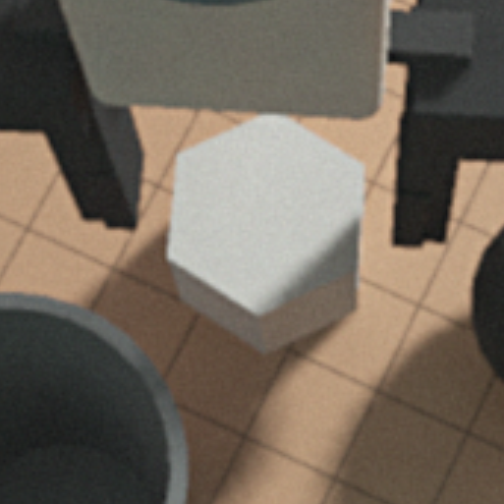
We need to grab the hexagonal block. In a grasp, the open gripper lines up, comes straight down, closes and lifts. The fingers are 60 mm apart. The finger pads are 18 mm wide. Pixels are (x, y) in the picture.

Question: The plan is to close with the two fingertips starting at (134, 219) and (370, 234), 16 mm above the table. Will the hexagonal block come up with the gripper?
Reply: Yes
